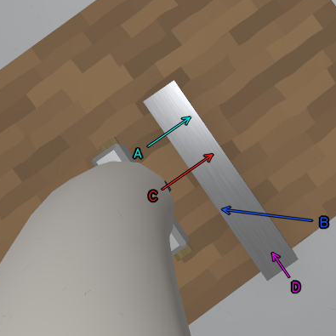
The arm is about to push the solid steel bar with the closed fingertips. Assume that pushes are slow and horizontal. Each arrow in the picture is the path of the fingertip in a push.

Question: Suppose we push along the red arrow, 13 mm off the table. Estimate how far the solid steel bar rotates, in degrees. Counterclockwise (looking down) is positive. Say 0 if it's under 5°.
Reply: -17

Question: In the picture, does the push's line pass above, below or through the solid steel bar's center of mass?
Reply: Above it

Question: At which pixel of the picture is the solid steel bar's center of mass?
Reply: (220, 179)
